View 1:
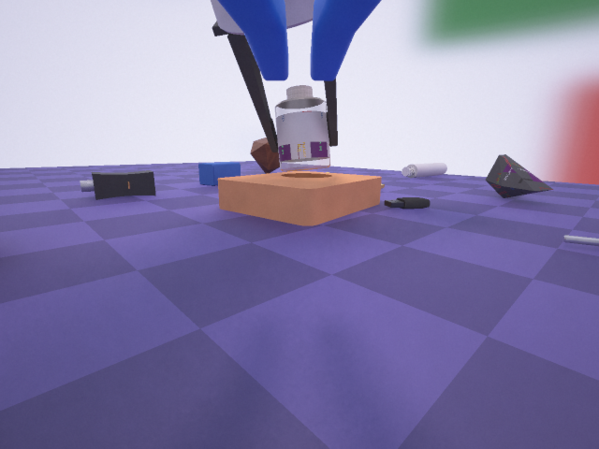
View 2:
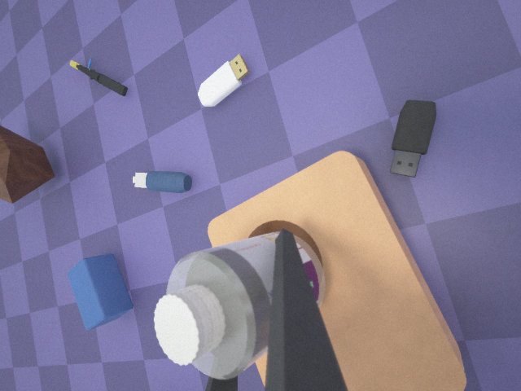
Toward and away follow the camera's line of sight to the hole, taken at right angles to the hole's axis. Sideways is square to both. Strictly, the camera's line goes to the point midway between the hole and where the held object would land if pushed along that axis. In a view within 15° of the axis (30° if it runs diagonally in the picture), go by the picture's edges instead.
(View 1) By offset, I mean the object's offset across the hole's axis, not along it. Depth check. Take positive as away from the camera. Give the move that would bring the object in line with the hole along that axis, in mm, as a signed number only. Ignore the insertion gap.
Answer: +7.0

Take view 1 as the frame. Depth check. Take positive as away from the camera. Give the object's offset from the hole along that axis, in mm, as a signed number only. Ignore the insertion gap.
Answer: -7.0

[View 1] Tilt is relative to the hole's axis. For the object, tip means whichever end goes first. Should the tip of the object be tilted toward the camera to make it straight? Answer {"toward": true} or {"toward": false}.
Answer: {"toward": false}

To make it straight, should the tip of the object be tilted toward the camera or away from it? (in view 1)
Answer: The tip should be tilted 6° away from the camera.

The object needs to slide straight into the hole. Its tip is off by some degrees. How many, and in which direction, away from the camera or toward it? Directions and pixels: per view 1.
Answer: 6 degrees, toward the camera.

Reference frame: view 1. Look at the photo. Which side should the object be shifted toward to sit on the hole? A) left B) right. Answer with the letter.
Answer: B

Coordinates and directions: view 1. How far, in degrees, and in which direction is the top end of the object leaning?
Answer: 6° to the left

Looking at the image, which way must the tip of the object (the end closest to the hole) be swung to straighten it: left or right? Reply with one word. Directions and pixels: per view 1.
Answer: left
